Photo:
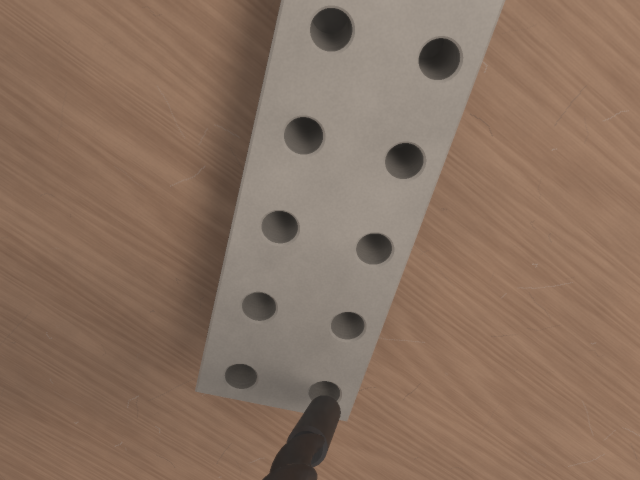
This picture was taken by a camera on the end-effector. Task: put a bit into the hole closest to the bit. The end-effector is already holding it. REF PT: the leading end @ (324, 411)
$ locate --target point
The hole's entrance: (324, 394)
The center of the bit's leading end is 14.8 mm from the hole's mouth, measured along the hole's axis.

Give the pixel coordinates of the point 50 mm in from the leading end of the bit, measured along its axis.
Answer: (307, 445)
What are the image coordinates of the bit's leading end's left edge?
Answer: (311, 411)
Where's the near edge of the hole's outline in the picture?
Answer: (324, 382)
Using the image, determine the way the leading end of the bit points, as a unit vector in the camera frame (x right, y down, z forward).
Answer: [0.11, 0.07, 0.99]
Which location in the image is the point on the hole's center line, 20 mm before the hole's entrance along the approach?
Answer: (324, 432)
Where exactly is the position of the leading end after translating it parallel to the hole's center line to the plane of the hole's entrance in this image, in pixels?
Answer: (324, 384)
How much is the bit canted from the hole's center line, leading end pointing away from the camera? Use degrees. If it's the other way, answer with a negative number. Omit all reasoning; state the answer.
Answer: 32
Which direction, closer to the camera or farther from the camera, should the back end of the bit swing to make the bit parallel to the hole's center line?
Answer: farther
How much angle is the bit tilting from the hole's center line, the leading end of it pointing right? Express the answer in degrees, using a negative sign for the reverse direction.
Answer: 6
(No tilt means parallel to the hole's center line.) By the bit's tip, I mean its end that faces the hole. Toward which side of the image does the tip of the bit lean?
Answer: Right
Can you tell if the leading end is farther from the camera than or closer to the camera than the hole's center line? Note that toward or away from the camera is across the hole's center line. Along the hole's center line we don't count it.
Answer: closer
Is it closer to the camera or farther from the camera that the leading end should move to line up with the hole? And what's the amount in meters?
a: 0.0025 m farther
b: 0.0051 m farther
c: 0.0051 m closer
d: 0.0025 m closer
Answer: b
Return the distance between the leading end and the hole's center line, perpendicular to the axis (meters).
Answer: 0.0051 m
